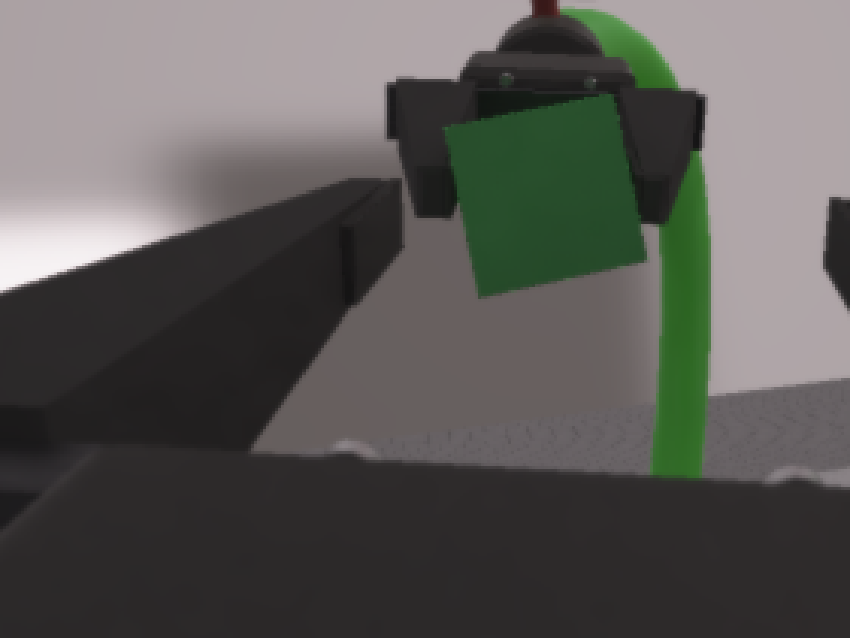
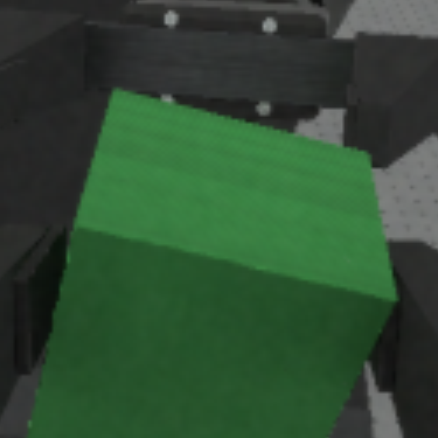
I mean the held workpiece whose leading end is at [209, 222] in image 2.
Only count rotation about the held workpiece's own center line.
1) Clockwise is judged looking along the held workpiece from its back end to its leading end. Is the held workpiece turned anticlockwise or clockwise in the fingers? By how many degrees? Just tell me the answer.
clockwise, 14°
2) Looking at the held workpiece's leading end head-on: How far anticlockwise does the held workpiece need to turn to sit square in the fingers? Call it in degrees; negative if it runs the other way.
-14
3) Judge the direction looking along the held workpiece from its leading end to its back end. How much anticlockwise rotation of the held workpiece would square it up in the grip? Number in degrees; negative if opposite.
-14
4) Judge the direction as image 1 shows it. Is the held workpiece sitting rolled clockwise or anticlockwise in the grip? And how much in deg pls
anticlockwise, 14°
